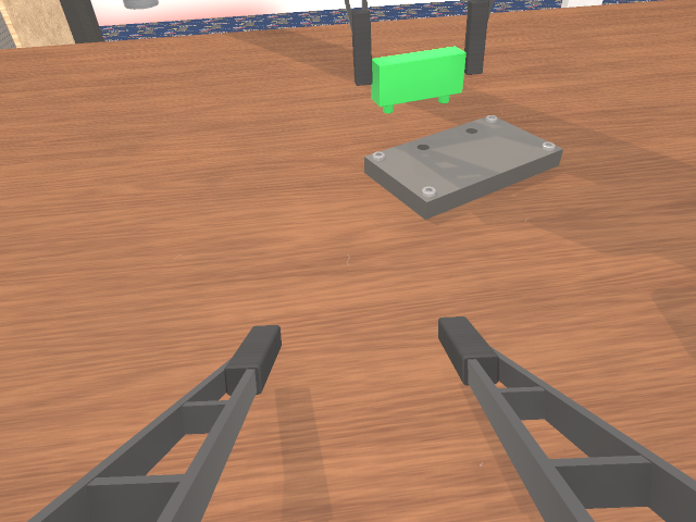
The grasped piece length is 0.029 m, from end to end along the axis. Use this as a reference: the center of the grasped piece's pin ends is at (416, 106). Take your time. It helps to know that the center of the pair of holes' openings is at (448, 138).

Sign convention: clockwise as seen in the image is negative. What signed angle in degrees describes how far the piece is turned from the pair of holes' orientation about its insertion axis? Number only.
-12
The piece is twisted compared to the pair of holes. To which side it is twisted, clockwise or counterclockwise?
Clockwise
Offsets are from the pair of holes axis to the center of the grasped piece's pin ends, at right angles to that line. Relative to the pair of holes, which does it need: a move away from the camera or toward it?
toward
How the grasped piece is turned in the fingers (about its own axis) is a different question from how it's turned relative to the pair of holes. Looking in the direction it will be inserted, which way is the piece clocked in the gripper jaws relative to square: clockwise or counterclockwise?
Counterclockwise
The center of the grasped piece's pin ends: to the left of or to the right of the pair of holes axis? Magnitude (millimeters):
Left, 19.3 mm
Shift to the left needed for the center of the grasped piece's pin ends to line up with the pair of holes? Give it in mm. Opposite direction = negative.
-19.3
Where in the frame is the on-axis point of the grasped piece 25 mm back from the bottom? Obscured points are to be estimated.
(418, 62)
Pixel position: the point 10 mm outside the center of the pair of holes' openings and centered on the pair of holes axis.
(449, 122)
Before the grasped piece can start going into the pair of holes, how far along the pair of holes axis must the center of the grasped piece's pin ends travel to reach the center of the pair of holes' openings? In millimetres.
11.4 mm
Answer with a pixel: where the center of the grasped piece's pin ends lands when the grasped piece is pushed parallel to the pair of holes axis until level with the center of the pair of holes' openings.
(415, 125)
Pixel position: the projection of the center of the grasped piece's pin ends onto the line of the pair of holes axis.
(450, 119)
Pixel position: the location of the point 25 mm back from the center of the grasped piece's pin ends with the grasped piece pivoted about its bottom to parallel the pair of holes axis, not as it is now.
(418, 62)
